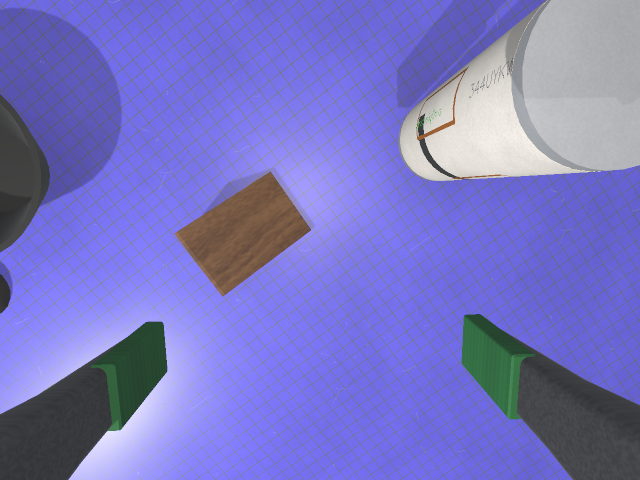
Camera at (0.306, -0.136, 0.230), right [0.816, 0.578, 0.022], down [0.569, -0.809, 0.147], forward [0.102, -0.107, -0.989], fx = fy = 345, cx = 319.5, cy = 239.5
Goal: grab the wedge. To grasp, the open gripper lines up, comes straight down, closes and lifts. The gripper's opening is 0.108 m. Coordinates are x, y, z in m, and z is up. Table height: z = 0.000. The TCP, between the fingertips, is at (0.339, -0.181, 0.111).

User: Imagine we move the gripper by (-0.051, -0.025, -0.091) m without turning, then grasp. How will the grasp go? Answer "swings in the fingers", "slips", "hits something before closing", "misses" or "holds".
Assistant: slips
